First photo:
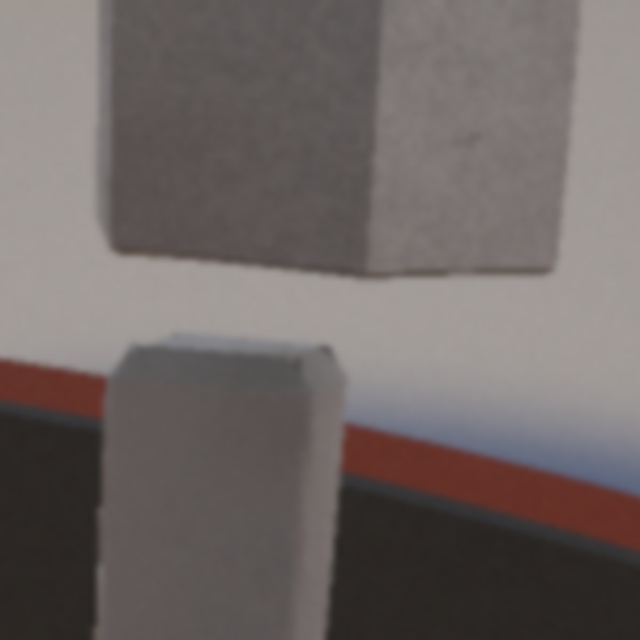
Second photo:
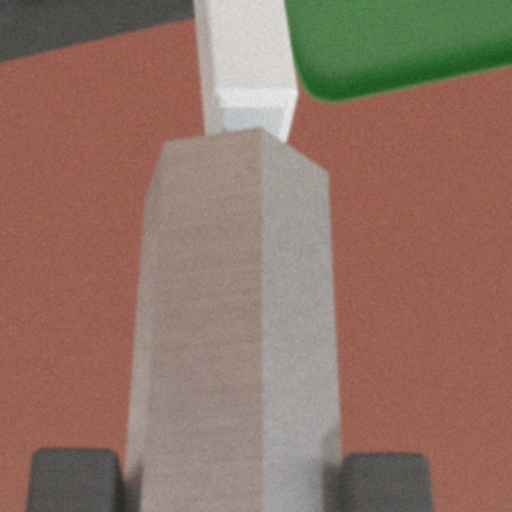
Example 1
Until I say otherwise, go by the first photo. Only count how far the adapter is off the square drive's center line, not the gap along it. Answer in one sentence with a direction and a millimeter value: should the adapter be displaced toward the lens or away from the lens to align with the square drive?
It should be displaced 2.7 mm away from the lens.
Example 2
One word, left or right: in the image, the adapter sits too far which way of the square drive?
right
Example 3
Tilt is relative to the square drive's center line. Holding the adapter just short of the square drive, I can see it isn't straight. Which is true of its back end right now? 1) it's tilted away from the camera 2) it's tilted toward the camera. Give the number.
2
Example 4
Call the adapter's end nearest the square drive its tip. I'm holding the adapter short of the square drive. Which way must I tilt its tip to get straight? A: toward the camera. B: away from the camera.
A
